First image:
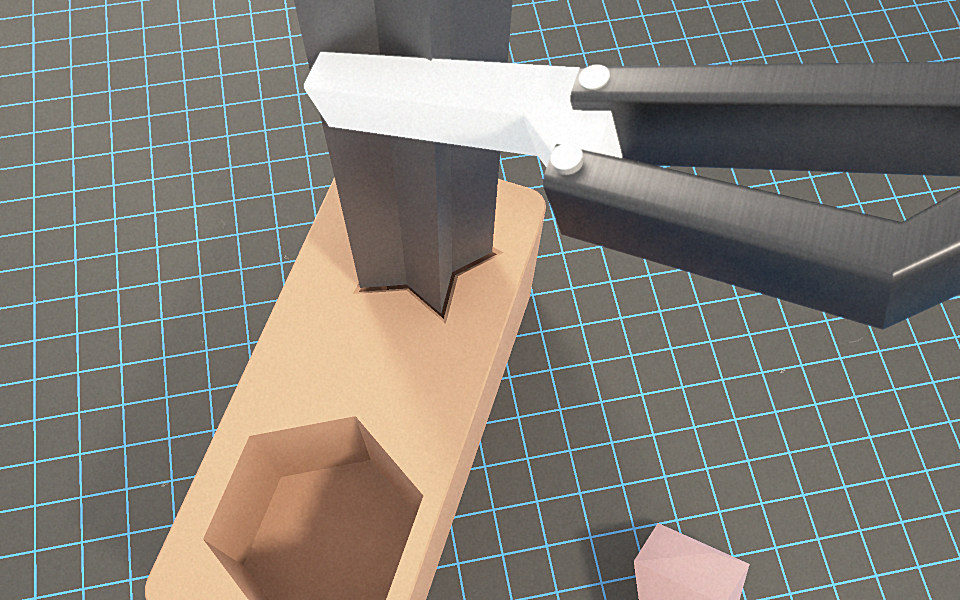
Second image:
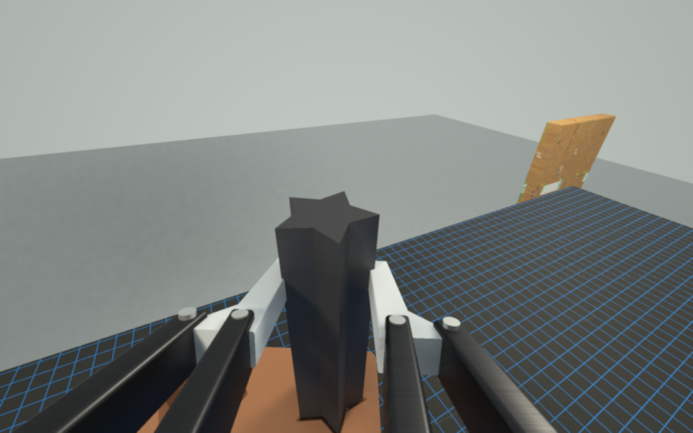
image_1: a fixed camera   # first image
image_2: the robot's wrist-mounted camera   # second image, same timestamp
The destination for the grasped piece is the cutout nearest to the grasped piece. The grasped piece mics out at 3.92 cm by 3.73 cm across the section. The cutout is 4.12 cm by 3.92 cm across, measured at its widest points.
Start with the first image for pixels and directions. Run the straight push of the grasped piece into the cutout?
Yes. It's lined up and straight, so push it straight in.
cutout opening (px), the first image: (422, 251)
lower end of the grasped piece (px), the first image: (420, 250)
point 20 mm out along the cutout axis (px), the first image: (419, 217)
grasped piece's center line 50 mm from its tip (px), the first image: (413, 155)
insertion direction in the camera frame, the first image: [-0.02, 0.40, 0.92]
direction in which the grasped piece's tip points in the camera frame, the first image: [-0.02, 0.40, 0.92]
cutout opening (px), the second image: (329, 398)
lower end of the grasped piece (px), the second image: (329, 397)
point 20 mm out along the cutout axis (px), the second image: (329, 380)
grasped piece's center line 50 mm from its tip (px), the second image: (328, 347)
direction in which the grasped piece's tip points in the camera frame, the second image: [-0.02, 0.86, 0.51]
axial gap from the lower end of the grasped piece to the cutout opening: 0.1 mm
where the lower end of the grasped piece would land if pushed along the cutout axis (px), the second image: (329, 397)
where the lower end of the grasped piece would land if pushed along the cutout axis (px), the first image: (420, 250)
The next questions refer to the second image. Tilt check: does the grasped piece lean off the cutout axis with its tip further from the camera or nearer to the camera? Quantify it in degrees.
0 degrees
